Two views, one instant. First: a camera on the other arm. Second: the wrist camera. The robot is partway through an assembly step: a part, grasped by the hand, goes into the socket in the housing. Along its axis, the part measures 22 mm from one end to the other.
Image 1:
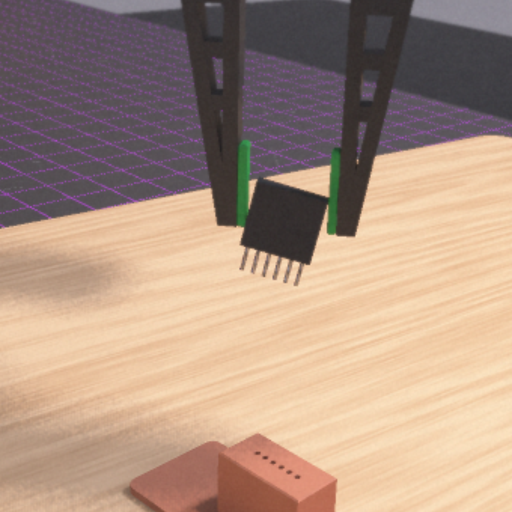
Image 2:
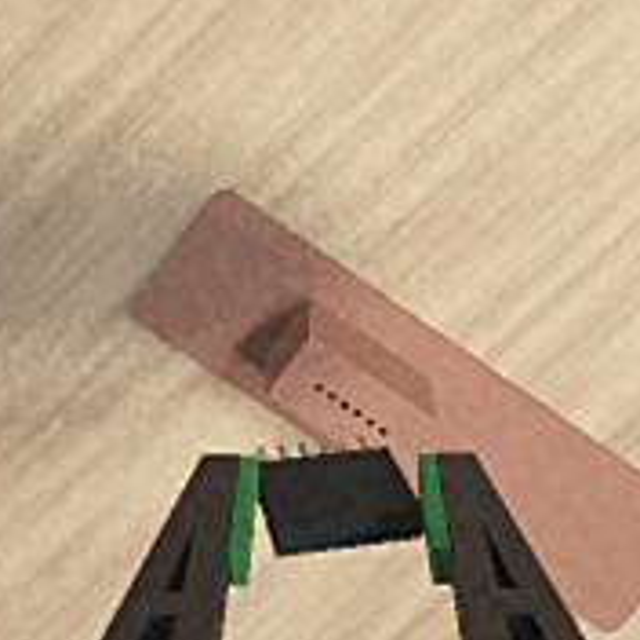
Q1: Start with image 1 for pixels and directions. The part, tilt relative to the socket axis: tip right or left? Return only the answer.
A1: left
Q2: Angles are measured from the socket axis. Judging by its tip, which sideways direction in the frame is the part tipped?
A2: Left
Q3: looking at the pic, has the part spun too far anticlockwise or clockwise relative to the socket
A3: anticlockwise
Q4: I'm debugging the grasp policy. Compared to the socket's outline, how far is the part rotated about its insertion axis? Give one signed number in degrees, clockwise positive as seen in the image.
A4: -37°
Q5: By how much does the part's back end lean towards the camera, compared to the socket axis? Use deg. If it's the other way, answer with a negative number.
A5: -1
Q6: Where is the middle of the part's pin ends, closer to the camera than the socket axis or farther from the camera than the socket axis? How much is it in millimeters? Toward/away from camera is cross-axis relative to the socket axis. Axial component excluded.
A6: farther, 16 mm
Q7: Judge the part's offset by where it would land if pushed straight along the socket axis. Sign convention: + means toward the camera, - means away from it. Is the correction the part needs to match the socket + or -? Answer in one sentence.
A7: The correction is +.
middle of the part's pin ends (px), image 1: (268, 277)
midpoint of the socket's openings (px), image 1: (276, 464)
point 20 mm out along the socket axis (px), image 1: (280, 387)
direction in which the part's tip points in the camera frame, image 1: [-0.27, 0.90, 0.34]
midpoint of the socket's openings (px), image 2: (350, 409)
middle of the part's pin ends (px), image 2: (311, 443)
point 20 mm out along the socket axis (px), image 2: (353, 476)
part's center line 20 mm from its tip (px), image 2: (347, 526)
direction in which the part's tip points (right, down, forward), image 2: [-0.19, -0.18, 0.97]
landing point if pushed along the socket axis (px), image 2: (314, 318)
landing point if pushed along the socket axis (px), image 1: (263, 425)
